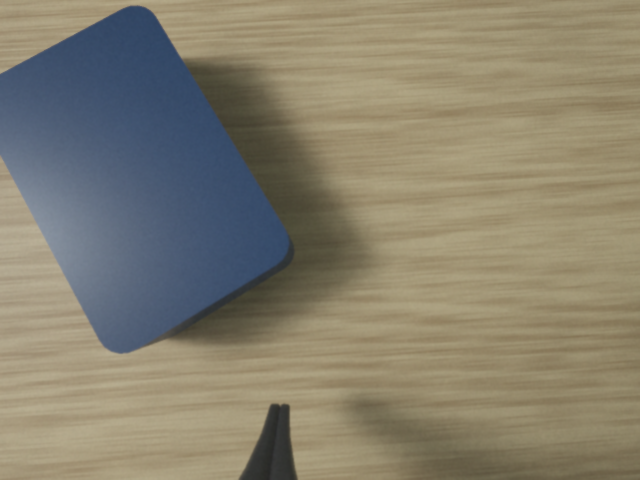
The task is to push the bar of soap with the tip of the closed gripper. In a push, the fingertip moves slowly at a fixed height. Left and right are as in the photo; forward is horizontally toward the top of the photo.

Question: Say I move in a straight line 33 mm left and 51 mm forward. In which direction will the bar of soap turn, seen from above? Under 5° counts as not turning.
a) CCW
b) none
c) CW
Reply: b
